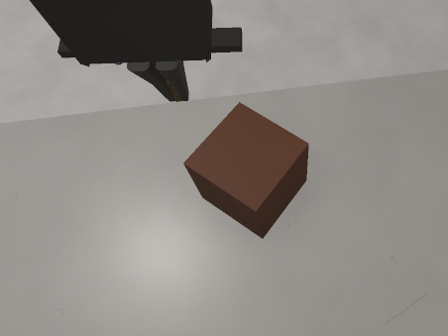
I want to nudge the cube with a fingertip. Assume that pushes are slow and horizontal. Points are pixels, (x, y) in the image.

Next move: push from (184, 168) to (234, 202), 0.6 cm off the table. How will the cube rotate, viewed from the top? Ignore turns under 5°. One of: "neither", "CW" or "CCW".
CCW
